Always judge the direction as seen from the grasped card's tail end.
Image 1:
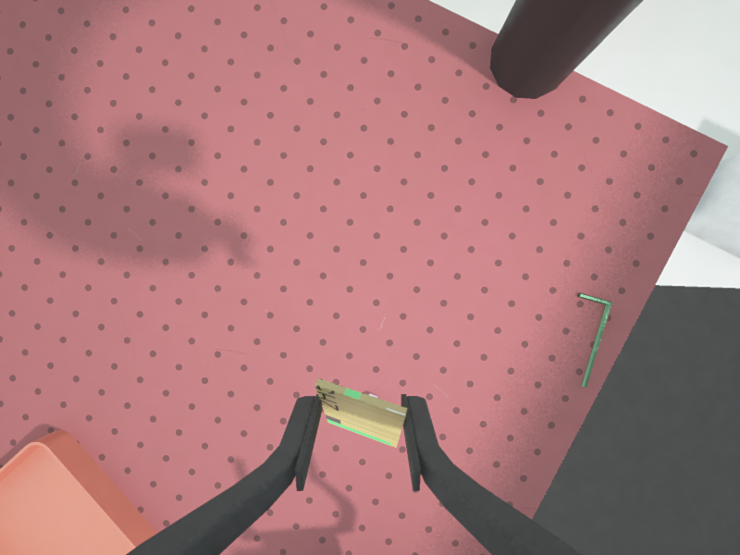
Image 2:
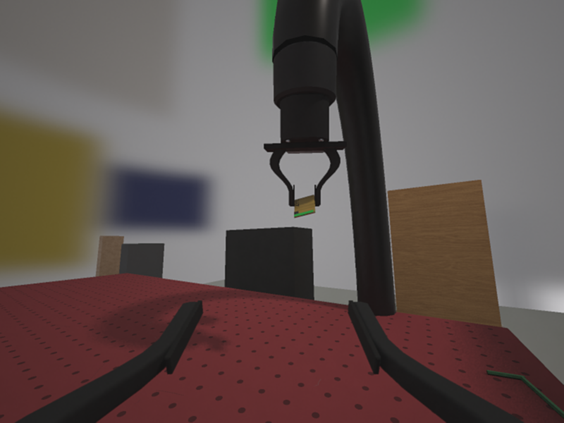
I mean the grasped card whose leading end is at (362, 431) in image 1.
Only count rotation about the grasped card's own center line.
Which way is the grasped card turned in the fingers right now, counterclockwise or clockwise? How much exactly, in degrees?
Clockwise, 18 degrees
